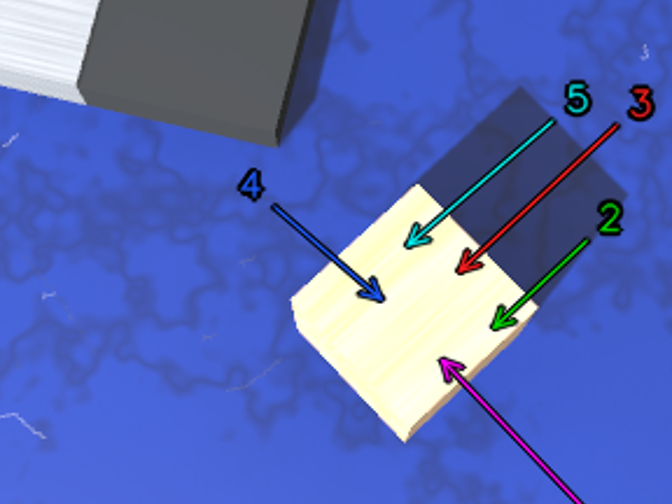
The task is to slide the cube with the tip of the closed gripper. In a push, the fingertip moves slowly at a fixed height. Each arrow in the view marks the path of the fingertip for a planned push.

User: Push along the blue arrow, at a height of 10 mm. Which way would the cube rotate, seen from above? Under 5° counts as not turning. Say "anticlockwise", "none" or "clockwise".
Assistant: none
